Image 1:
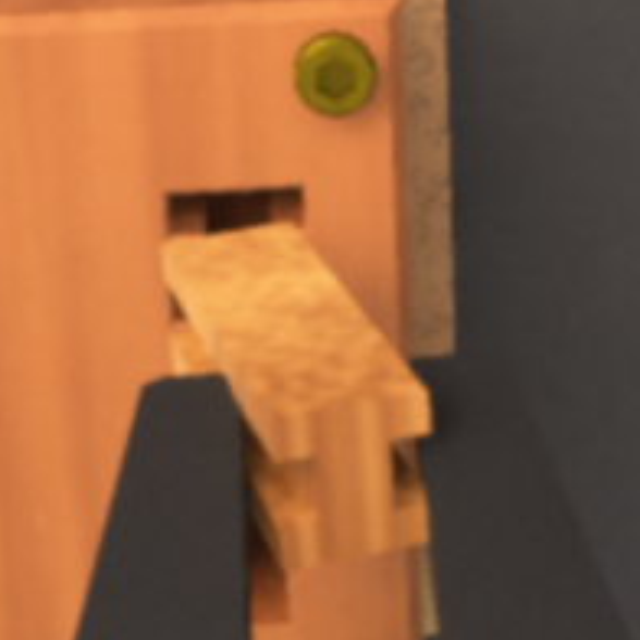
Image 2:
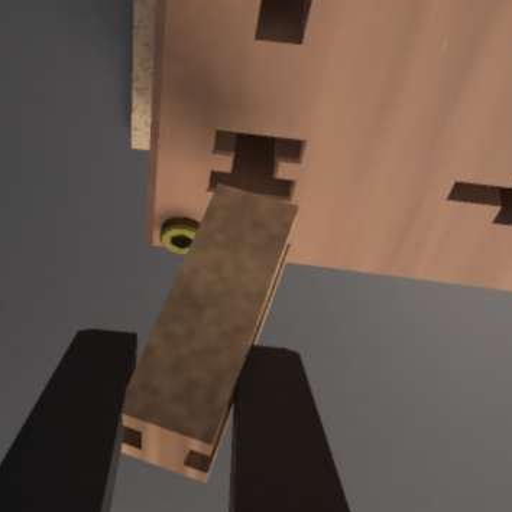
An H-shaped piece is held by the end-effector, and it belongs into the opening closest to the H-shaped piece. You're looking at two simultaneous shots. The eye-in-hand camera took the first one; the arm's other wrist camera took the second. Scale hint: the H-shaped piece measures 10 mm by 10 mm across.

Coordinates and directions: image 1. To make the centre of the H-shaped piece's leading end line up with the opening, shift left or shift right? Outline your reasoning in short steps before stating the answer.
Tip at (231, 295), opening at (239, 256)
Gap along the axis ≈ 8.6 mm
Pushed straight in, it lands at (230, 252)
Its miss has a component of 8.5 px left
Scale that way ≈ 12.62 px/mm
Offset = 8.5 / 12.62 = 0.7 mm
Final answer: Right
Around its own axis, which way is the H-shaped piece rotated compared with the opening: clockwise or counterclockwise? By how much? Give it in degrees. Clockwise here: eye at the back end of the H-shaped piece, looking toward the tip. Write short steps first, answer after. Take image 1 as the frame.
Across its tip, its midline runs from (167, 306) to (295, 283)
Matched to the opening, that would run from (167, 304) to (295, 285)
So it's rolled about 2° counterclockwise
Final answer: Counterclockwise, 2°
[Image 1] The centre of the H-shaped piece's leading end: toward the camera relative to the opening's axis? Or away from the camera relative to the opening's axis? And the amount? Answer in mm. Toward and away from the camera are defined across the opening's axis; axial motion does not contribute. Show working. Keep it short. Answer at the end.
Image 1: tip at (231, 295), opening at (239, 256)
Image 2: tip at (253, 221), opening at (253, 167)
Let g be the gap along the axis, d the offset away from image 1's camera, and s the offset to the right in image 1
s ≈ -0.7 mm
In image 1 it looks 2.8 mm out along the axis: 0.37 g + 0.93 d = 2.8
In image 2 it looks 6.6 mm out along the axis: 0.73 g - 0.68 d - 0.06 s = 6.6
Solving: g = 8.6 mm, d = -0.4 mm
Final answer: Toward, 0.4 mm
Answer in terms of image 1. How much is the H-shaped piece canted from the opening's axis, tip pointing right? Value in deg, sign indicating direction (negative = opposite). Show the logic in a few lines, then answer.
Tip at (231, 295)
30 mm back along its center line: (345, 467)
If it were straight, that would be at (237, 485)
The difference has a component of 109.1 px right
At about 16.12 px/mm, that's 109.1 / 16.12 = 6.8 mm
Its back end leans asin(6.8 / 30) = 13° that way, so its tip points left
Final answer: -13
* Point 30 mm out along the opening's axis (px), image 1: (246, 427)
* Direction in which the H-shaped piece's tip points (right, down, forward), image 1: [-0.26, -0.21, 0.94]
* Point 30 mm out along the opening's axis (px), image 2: (235, 370)
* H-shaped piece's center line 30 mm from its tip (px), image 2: (169, 431)
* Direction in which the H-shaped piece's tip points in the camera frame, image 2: [0.36, -0.77, 0.52]
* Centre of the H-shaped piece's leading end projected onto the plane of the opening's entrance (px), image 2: (258, 169)
